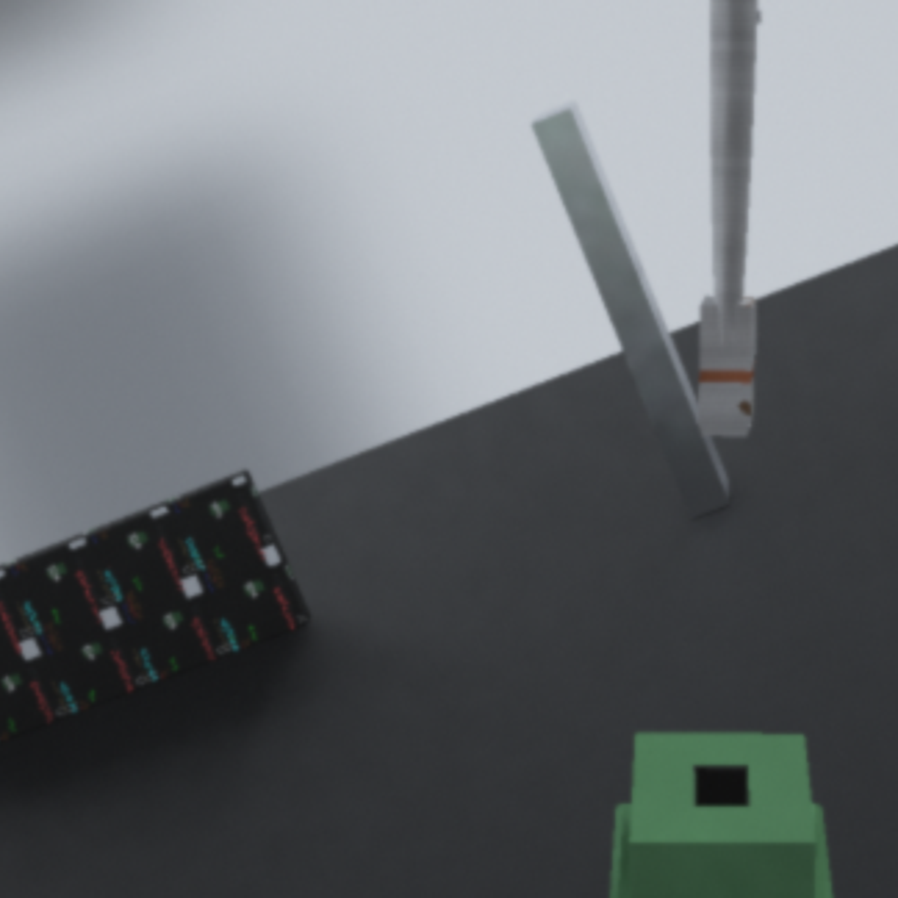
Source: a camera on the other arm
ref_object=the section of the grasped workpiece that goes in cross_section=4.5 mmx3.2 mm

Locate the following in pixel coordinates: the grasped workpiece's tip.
(726, 430)

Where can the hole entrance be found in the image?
(721, 785)

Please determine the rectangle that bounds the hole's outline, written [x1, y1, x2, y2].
[695, 766, 747, 804]

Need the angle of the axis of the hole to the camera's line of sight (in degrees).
58

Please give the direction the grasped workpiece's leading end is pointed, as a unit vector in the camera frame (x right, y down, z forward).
[-0.02, 1.00, 0.06]

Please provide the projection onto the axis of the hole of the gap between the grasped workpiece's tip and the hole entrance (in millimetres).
27.1

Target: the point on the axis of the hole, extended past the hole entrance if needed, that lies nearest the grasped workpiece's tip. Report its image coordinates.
(723, 411)

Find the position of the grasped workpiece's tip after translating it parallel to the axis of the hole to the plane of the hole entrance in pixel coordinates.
(723, 811)

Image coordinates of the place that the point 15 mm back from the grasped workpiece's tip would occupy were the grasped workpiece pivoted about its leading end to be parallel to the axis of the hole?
(727, 200)

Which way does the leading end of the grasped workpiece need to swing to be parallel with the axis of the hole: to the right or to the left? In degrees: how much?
1° right

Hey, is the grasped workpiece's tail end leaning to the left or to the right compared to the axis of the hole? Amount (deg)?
1° right

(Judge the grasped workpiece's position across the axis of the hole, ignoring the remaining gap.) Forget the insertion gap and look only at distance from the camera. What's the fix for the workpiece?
Move it away from the camera.

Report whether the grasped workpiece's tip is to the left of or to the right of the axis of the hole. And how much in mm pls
0.2 mm right

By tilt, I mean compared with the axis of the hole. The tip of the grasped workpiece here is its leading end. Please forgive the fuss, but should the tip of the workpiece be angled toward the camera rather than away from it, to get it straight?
No

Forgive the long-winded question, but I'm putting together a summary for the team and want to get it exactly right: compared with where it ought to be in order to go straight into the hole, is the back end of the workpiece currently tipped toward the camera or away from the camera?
Away

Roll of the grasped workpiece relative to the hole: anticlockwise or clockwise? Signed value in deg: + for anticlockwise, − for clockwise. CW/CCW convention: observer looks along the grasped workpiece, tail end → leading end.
-4

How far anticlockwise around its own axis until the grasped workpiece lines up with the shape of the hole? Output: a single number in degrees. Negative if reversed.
4
